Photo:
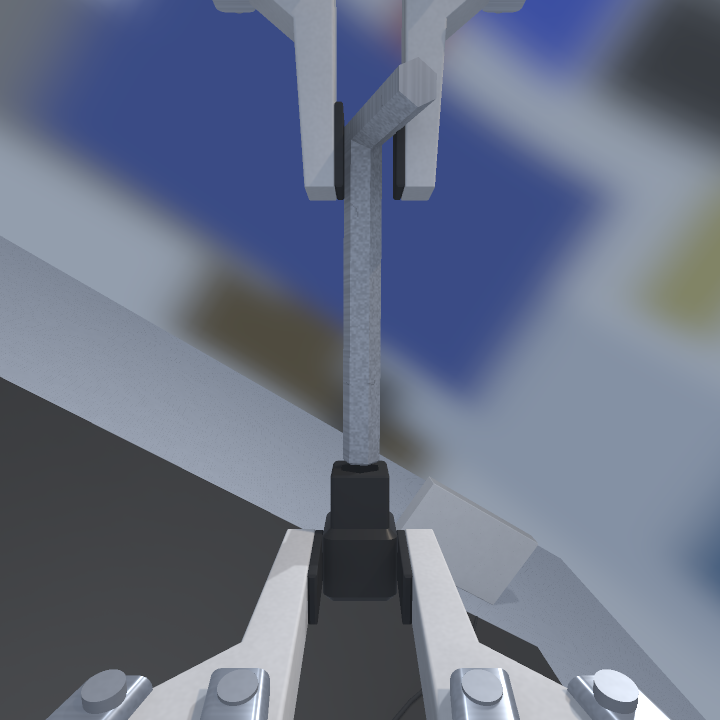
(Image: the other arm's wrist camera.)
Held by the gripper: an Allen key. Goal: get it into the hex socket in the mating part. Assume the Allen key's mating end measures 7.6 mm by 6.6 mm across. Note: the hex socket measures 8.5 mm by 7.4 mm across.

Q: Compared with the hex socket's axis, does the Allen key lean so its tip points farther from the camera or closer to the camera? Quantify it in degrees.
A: 1° farther

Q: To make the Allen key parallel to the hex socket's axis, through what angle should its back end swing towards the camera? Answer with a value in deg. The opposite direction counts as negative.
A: -1

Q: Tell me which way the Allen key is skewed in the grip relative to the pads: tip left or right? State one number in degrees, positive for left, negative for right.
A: 0

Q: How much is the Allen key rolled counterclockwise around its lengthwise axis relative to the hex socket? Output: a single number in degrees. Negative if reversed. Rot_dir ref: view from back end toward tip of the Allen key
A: 22

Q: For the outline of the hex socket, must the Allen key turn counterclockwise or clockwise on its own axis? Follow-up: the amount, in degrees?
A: 22° clockwise

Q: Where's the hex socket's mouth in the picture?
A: [359, 467]

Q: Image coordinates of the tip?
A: [361, 461]

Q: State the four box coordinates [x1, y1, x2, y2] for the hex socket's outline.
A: [341, 462, 378, 473]

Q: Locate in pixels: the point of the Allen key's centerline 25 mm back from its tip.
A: [361, 339]

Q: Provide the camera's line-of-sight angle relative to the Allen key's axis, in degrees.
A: 76

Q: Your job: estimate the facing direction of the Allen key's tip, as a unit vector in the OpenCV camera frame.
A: [-0.01, 1.00, 0.05]

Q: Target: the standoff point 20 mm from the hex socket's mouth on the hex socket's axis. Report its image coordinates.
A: [359, 368]

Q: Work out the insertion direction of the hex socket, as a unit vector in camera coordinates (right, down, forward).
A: [0.00, 1.00, 0.04]

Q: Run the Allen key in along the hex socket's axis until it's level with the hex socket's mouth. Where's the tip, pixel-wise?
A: [361, 465]

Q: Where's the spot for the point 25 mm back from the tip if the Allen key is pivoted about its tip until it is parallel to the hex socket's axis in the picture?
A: [361, 339]
